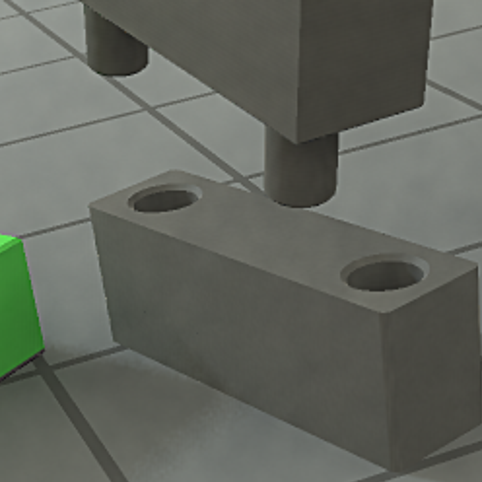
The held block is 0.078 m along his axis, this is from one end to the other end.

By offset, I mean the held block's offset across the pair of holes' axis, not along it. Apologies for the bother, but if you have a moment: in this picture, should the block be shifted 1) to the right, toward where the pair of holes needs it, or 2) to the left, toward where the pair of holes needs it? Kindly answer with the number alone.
1
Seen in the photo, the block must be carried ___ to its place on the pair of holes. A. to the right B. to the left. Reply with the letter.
A
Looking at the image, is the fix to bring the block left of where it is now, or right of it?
The fix is to bring it right.
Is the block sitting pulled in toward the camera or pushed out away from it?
Pushed out away from the camera, 4.4 mm.
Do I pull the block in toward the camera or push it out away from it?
Pull it in toward the camera, 4.4 mm.
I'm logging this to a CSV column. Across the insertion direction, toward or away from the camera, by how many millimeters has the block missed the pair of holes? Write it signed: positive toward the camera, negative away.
-4.4
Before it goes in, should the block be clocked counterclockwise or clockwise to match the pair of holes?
counterclockwise
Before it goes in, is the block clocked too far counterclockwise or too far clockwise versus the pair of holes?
clockwise
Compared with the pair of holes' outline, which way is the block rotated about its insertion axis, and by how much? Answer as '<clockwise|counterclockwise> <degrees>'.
clockwise 7
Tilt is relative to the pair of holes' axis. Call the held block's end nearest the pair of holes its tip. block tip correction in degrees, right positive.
7
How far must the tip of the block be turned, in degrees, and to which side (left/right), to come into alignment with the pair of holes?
7 degrees, right
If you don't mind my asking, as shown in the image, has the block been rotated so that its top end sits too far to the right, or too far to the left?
Its top end sits 7° too far to the right.
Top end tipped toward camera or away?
toward
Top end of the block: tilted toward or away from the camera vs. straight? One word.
toward
